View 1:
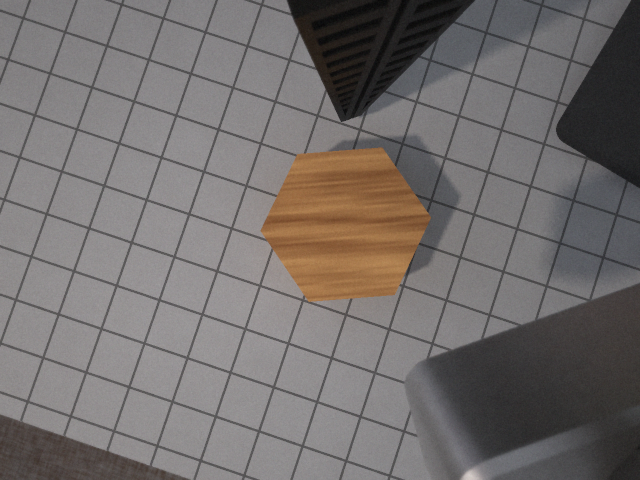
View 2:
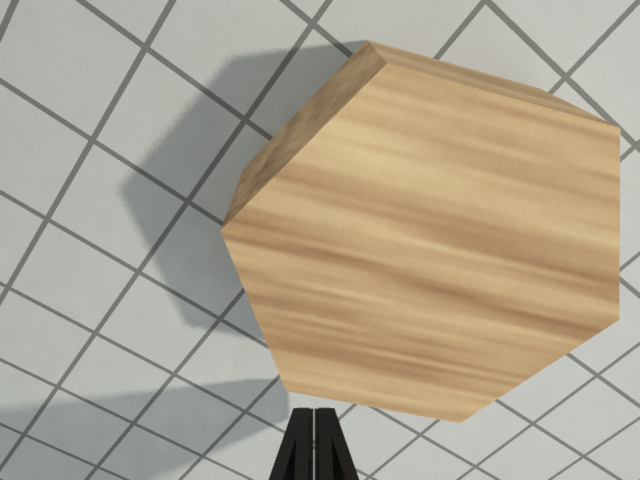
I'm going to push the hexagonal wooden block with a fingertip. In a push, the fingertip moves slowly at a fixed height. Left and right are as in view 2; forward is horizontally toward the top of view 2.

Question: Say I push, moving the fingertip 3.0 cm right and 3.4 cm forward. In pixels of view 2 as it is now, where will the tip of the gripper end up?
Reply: (437, 327)

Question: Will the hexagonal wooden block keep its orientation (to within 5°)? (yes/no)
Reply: no

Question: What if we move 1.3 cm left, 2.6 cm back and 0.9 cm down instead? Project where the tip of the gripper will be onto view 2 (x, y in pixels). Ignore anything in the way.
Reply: (272, 466)
